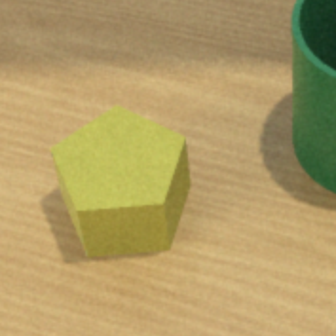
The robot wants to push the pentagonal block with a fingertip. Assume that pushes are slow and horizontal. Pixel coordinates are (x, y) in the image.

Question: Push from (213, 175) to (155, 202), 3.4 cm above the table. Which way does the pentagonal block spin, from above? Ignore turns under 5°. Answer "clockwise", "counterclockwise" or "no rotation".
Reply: clockwise

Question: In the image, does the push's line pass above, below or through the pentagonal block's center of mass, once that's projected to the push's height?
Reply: Below it
